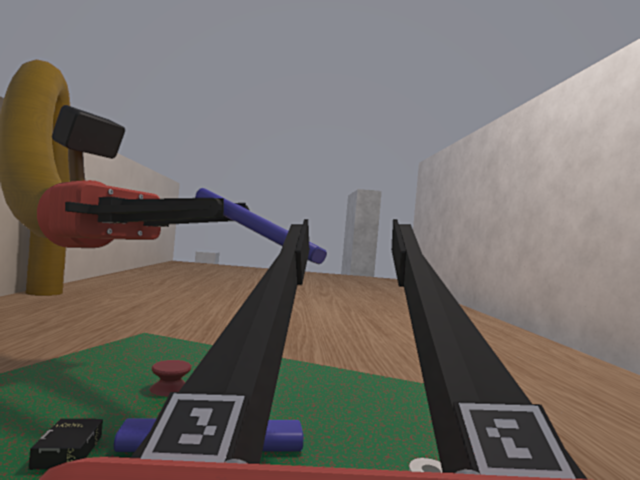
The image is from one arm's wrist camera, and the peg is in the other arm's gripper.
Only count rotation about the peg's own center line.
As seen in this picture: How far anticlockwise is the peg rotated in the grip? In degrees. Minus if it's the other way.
-9
